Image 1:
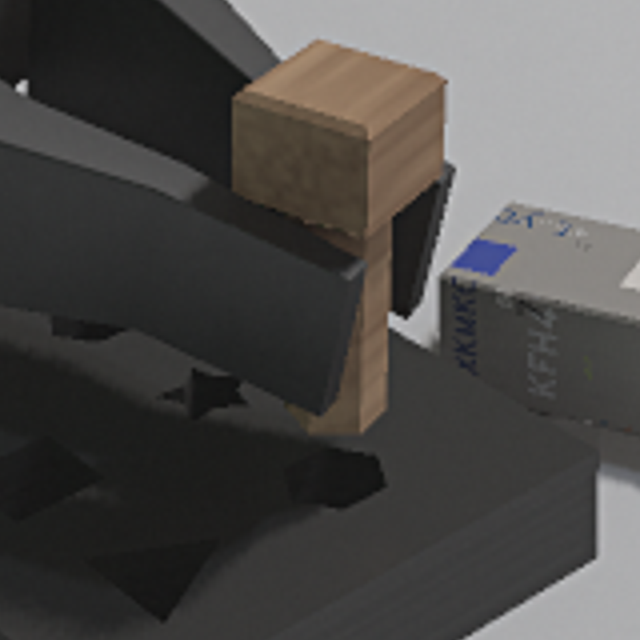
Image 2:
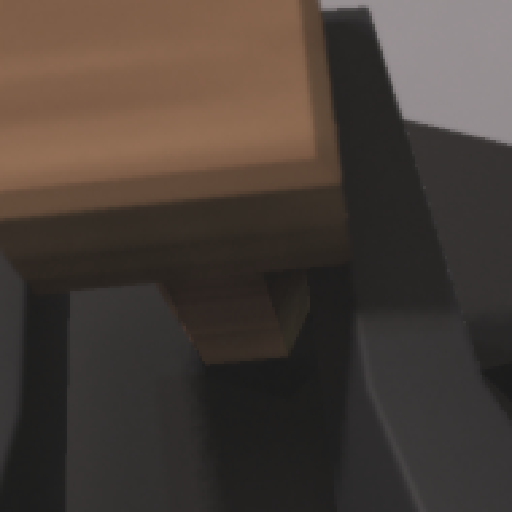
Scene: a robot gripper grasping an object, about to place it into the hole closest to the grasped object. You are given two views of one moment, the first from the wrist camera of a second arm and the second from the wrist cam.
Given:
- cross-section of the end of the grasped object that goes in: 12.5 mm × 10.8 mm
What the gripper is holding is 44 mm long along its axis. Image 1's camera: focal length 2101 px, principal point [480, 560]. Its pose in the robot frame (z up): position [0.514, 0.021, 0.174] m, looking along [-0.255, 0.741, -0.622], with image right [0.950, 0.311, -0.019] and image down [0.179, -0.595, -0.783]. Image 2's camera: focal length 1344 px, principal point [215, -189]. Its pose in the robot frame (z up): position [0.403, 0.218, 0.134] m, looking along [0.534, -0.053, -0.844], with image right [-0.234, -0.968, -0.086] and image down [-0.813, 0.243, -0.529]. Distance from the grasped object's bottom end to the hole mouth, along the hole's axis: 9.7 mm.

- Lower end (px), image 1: [335, 408]
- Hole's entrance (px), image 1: [335, 477]
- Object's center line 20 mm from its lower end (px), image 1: [337, 268]
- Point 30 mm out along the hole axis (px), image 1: [319, 271]
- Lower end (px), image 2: [241, 287]
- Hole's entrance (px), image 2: [265, 311]
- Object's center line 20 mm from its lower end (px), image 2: [208, 195]
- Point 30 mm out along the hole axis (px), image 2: [239, 211]
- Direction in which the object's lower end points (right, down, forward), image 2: [0.12, 0.58, 0.80]
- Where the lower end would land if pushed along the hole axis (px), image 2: [249, 314]
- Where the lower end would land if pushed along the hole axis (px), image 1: [339, 472]

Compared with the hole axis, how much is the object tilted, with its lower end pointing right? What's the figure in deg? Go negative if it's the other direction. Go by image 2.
2.1

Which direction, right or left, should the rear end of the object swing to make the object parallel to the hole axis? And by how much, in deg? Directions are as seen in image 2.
2.1° right

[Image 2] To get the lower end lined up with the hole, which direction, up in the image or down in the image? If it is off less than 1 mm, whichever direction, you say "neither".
neither

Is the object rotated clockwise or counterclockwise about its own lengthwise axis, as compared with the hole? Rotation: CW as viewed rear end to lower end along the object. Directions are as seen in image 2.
Counterclockwise

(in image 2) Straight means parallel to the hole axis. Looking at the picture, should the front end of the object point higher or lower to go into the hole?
higher

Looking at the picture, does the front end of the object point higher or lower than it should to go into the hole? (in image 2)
lower
